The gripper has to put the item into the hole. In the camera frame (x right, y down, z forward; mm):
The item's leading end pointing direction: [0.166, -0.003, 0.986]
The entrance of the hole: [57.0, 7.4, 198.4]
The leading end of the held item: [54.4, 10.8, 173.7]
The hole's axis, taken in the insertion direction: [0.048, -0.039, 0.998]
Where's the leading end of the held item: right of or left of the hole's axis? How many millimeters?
Left, 1 mm

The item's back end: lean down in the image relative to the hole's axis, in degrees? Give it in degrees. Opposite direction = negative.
-2

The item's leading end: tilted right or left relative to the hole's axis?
Right

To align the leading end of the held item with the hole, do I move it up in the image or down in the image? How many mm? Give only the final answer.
Up, 2 mm
